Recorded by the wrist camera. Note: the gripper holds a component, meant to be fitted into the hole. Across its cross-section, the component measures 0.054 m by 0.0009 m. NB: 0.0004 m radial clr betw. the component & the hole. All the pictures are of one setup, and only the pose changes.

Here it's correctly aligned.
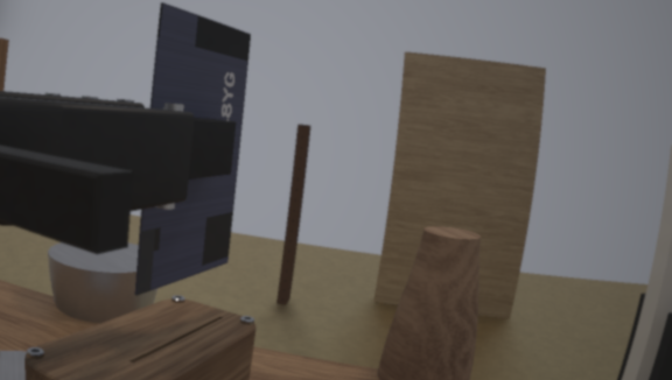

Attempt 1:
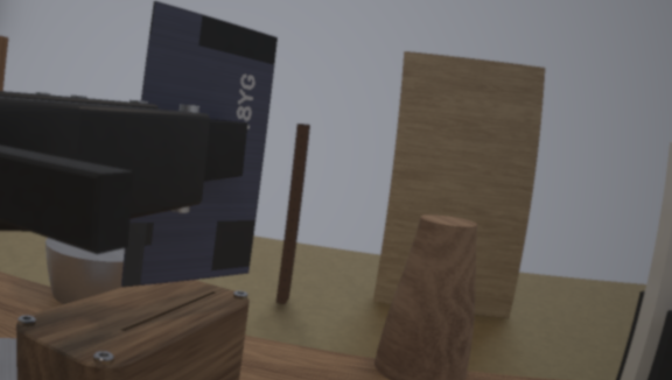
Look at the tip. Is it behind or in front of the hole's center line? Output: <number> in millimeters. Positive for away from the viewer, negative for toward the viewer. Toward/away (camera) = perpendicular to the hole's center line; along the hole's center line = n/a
-5.9
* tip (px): (190, 280)
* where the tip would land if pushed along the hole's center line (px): (187, 316)
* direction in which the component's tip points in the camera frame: [-0.12, 0.99, 0.03]

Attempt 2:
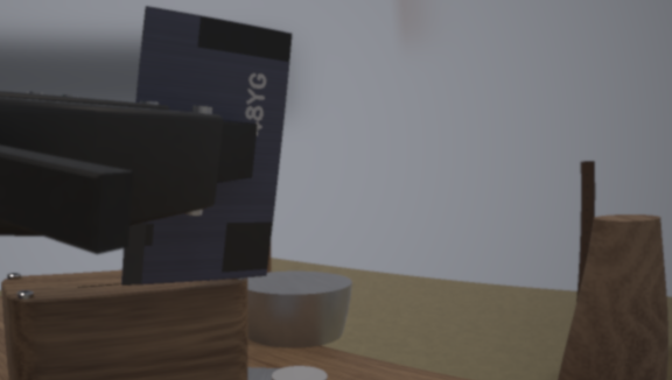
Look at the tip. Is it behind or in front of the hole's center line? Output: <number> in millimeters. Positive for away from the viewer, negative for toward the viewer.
-15.4
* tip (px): (198, 281)
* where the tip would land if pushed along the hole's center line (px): (198, 289)
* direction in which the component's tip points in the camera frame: [-0.10, 0.99, 0.07]

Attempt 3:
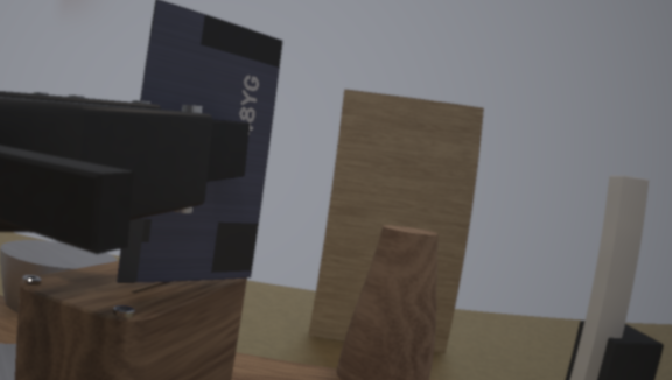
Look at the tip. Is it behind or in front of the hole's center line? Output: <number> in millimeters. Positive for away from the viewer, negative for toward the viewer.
-5.4
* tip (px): (189, 280)
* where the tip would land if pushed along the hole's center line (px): (189, 284)
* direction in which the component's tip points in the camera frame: [-0.13, 0.99, -0.01]

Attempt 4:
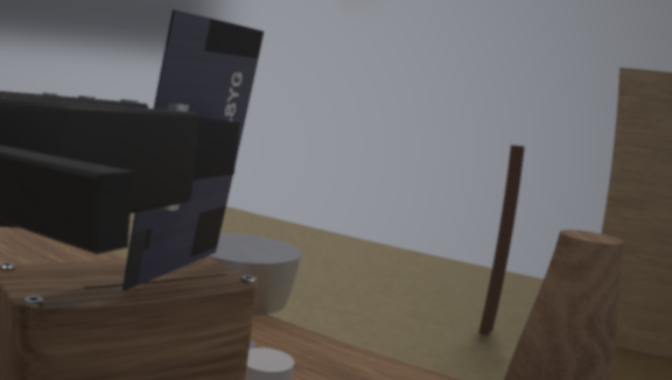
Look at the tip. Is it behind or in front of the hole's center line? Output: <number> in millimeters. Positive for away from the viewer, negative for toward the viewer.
7.2
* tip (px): (173, 270)
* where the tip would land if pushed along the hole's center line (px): (173, 276)
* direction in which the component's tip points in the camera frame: [-0.20, 0.96, 0.20]

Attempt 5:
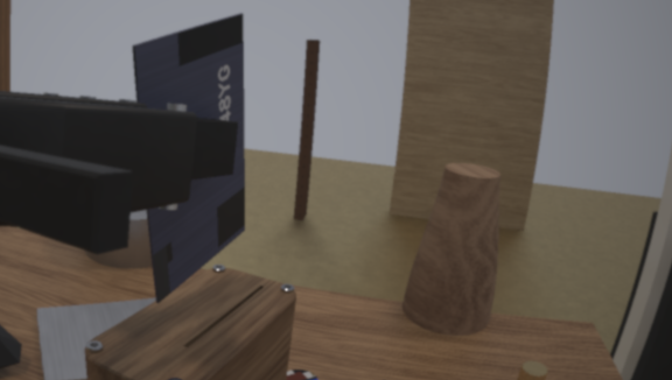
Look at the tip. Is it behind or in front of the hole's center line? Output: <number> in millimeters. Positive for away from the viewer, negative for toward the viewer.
5.7
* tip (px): (204, 264)
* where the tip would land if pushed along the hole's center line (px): (202, 304)
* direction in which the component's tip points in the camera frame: [0.03, 0.92, 0.40]

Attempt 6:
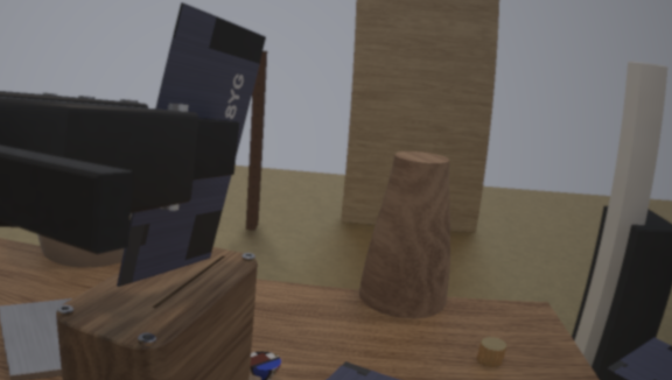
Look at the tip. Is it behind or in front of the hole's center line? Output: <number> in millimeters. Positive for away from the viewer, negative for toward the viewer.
-16.5
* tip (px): (168, 271)
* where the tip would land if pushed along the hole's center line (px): (168, 298)
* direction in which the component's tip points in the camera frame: [-0.24, 0.96, 0.14]

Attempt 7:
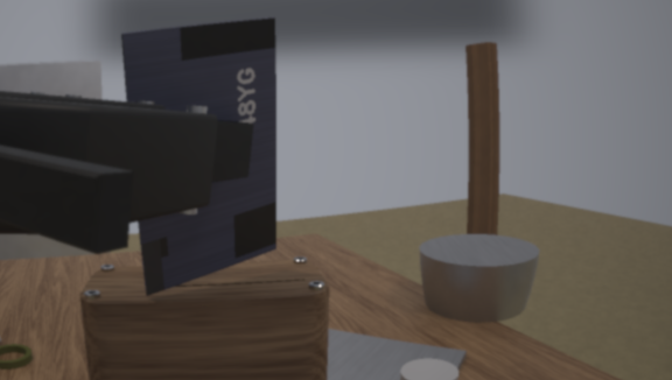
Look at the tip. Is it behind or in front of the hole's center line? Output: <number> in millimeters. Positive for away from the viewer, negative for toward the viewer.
-0.2
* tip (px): (215, 271)
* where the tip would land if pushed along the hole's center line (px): (215, 284)
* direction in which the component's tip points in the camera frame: [0.04, 0.95, 0.32]
